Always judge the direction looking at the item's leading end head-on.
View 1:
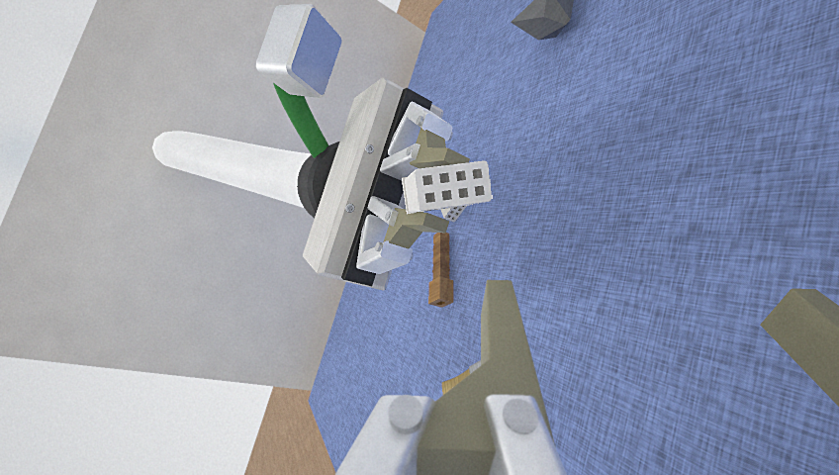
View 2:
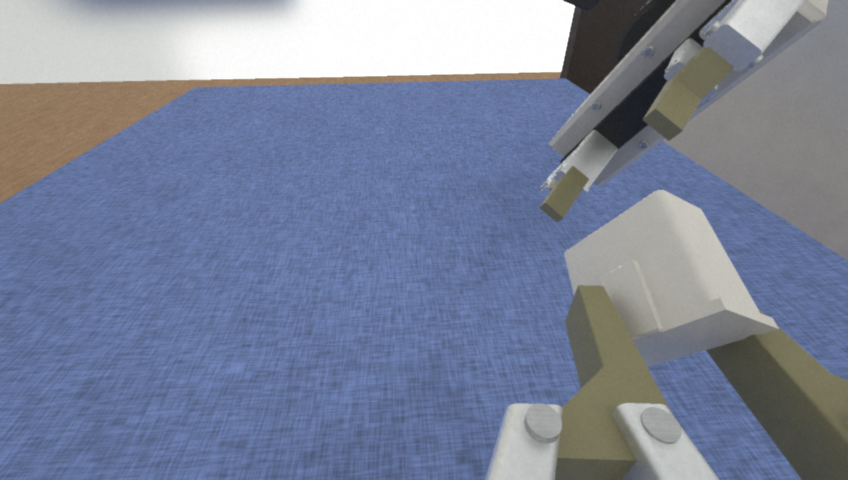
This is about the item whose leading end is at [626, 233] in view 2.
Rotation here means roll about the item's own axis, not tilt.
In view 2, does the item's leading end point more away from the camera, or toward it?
Away
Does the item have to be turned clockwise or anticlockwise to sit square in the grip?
Clockwise
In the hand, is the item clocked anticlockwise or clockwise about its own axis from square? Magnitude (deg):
27° anticlockwise
